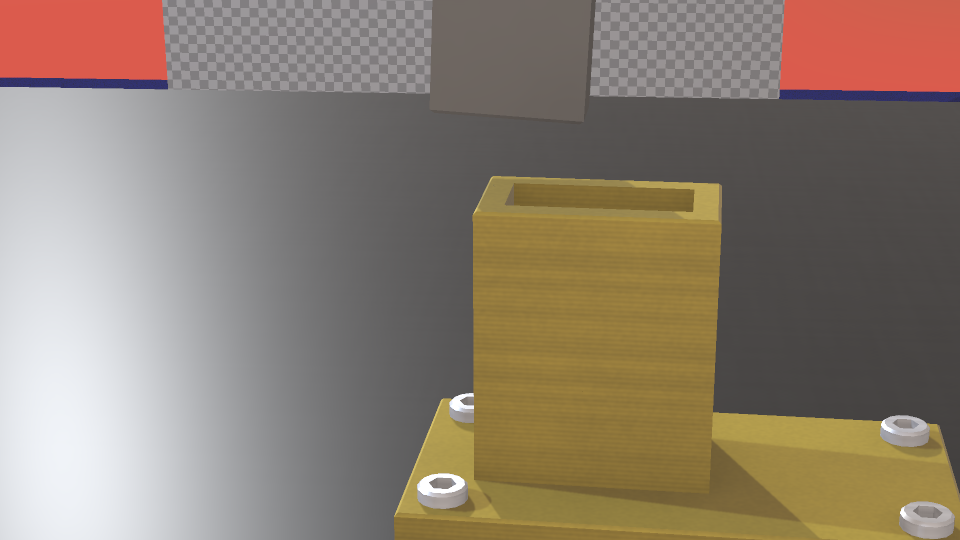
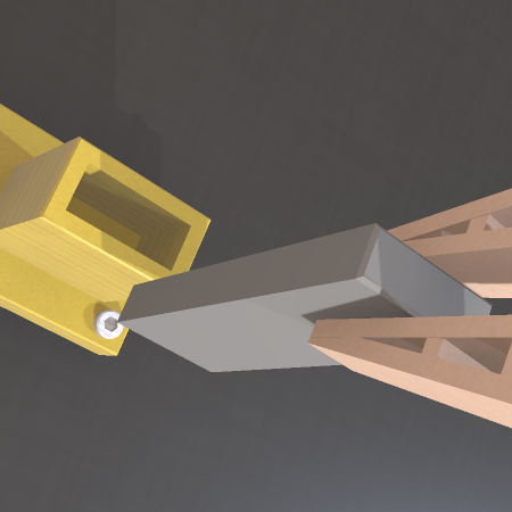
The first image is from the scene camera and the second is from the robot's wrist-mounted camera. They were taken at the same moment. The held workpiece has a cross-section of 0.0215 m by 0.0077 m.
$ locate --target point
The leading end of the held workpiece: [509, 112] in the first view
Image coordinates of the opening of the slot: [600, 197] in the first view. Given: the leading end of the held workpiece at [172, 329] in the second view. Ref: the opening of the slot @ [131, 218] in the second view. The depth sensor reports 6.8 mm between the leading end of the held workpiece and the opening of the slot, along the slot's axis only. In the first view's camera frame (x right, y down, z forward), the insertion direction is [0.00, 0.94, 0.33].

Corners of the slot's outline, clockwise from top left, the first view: [513, 183], [694, 189], [693, 212], [504, 205]
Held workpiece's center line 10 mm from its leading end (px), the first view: [513, 42]
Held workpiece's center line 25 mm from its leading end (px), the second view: [238, 320]
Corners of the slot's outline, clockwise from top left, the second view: [88, 162], [191, 225], [171, 271], [65, 210]
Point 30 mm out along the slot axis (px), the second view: [208, 198]
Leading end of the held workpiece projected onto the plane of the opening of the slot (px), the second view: [155, 330]
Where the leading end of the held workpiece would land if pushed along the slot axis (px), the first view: [509, 159]
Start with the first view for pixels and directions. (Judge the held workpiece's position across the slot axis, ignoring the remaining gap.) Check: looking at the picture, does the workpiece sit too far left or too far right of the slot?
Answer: Too far left
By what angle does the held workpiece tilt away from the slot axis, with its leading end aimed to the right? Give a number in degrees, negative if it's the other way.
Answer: -2
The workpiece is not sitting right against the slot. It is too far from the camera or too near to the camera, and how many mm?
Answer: Too far from the camera, by 18 mm.
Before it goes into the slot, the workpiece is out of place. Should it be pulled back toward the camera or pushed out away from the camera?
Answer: Pulled back
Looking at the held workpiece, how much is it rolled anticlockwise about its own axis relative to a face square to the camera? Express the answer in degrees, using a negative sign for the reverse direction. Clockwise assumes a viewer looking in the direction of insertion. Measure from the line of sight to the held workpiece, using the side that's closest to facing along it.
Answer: -7
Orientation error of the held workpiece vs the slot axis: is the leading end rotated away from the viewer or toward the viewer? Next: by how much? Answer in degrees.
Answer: 2 deg away
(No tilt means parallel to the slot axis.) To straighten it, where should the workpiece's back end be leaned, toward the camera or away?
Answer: It should be leaned away from the camera.
